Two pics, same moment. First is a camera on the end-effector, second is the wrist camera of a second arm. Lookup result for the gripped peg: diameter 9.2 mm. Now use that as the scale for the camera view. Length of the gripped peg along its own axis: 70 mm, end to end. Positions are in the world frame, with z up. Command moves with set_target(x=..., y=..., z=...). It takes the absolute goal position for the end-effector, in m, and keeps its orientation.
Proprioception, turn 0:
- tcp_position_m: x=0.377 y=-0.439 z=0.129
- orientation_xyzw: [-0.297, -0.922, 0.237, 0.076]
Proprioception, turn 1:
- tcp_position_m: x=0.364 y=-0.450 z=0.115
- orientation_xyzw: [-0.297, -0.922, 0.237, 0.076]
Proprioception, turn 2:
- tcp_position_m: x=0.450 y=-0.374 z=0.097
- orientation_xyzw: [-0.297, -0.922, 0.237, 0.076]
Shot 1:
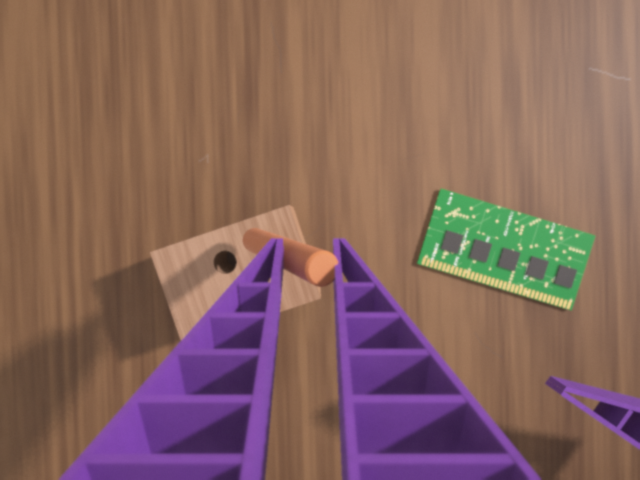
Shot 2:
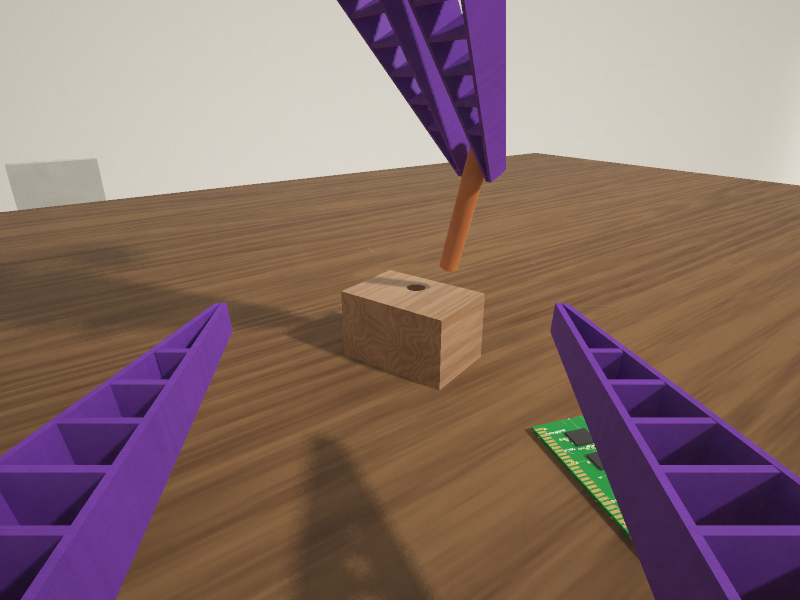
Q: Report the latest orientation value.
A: [-0.297, -0.922, 0.237, 0.076]

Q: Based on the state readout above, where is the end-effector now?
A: x=0.450 y=-0.374 z=0.097

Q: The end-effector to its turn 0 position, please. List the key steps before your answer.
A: Now at x=0.450 y=-0.374 z=0.097
Move by x=-0.073 y=-0.065 z=0.032
x: 0.450 - 0.073 = 0.377
y: -0.374 - 0.065 = -0.439
z: 0.097 + 0.032 = 0.129
So: set_target(x=0.377, y=-0.439, z=0.129)

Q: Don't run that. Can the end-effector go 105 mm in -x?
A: set_target(x=0.345, y=-0.374, z=0.097)
